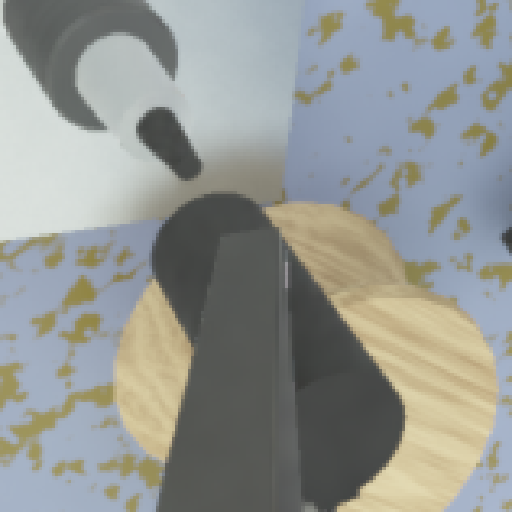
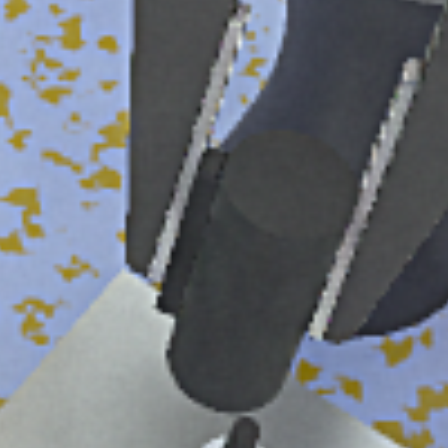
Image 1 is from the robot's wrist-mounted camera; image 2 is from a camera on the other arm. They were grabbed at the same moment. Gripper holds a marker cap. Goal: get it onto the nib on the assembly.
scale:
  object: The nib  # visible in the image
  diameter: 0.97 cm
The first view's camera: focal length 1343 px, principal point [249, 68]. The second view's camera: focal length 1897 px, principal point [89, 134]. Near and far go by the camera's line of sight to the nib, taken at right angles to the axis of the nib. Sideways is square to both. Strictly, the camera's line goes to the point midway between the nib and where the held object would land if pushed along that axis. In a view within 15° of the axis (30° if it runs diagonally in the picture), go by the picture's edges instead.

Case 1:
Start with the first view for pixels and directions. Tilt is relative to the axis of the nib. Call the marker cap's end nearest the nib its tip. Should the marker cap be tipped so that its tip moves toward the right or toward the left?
Its tip should move toward the left.
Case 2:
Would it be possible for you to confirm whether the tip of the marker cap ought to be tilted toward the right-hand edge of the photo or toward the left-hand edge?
It ought to be tilted toward the left-hand edge.
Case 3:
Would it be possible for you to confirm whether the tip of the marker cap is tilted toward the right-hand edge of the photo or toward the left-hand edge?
It is tilted toward the right-hand edge.
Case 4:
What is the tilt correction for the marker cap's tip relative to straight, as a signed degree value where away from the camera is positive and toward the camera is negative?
-4.0°
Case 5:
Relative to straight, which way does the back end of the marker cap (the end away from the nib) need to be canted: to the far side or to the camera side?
Far side
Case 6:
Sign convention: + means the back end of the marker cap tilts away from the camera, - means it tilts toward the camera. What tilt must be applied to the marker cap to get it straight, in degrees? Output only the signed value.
+4.0
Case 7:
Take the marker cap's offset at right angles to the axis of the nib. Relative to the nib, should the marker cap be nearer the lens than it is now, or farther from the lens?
Nearer
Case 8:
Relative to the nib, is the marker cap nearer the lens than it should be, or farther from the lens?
Farther
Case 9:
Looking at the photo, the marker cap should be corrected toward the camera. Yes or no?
Yes
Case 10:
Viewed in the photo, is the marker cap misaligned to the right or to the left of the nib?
Left
